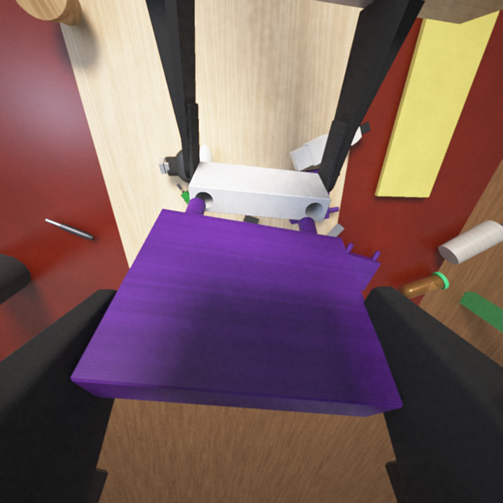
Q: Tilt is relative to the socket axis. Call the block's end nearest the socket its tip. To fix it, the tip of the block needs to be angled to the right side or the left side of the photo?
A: It needs to be angled to the left side.

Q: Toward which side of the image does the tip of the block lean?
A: Right

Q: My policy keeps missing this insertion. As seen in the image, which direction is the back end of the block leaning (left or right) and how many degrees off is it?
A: Left, 2 degrees

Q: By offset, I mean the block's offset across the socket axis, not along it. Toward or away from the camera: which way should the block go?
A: Toward the camera

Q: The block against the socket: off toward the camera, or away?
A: away

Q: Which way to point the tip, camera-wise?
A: Away from the camera.

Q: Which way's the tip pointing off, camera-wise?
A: Toward the camera.

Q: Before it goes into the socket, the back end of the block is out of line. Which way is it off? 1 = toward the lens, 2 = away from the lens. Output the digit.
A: 2

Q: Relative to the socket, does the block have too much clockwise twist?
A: Yes.

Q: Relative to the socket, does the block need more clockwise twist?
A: No.

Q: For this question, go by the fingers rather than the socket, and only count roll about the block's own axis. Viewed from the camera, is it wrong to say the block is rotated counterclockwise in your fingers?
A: Yes

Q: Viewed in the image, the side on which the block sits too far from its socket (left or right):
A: Left

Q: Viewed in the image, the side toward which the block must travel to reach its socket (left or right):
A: Right
